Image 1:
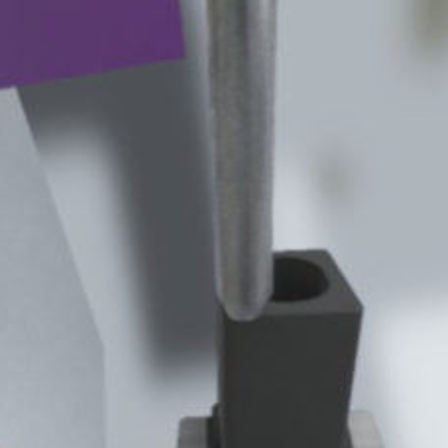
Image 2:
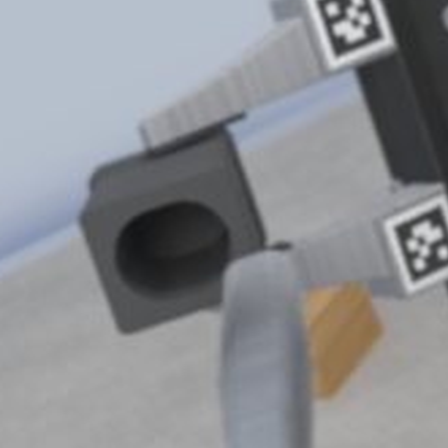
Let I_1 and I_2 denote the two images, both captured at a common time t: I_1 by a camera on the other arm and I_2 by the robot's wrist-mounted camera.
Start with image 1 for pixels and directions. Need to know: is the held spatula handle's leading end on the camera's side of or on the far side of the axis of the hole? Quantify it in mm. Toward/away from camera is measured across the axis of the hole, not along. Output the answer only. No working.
13.1 mm to the camera's side
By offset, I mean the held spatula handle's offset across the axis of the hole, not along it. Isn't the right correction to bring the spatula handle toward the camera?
No
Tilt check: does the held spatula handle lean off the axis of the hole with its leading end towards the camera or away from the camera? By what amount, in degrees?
2° towards
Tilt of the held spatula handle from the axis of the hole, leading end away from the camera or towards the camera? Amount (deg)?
2° towards
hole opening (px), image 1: (281, 277)
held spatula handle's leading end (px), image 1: (243, 310)
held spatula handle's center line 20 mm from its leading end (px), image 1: (242, 177)
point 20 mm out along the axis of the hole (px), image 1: (288, 158)
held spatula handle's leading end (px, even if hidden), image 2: (259, 272)
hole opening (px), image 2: (172, 251)
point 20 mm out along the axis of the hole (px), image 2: (169, 278)
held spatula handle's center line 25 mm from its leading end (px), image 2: (262, 314)
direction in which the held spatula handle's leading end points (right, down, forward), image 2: [0.09, -0.14, 0.99]
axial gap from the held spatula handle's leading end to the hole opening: 0.2 mm
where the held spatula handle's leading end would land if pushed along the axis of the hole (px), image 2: (259, 272)
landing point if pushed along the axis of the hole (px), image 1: (243, 311)
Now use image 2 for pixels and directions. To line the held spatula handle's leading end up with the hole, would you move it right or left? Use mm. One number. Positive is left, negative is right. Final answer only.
14.0
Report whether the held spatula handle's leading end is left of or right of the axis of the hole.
right
